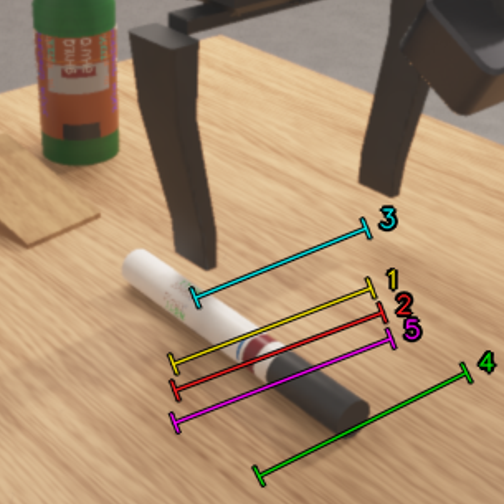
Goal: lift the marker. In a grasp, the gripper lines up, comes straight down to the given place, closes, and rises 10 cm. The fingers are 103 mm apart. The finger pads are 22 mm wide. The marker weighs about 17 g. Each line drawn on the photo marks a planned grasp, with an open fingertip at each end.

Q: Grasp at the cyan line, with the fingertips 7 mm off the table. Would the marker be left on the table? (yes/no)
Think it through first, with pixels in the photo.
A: Open fingertips: [195, 297] and [366, 228]
Way in: a finger hits the marker at [180, 281].
Answer: yes
